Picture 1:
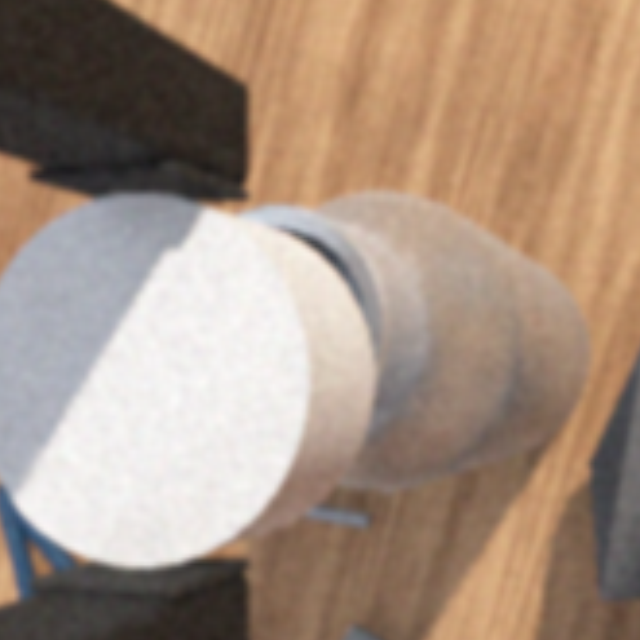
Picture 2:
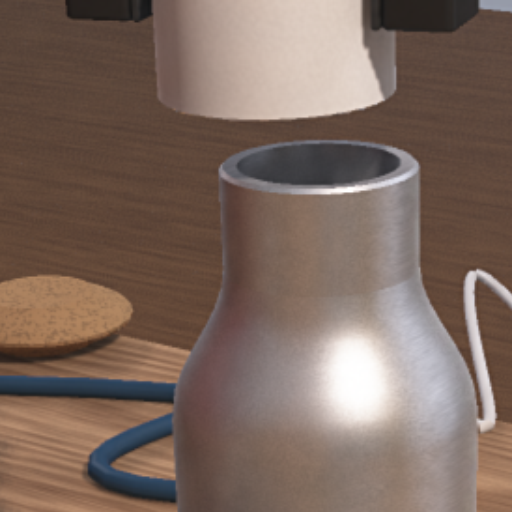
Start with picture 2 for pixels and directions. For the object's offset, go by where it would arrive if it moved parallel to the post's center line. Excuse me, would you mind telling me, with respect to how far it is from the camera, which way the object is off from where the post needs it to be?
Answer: Too far from the camera
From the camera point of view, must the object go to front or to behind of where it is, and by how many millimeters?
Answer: To front, 2.9 mm
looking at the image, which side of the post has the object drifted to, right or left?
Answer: left
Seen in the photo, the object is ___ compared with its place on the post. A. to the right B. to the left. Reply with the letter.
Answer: B
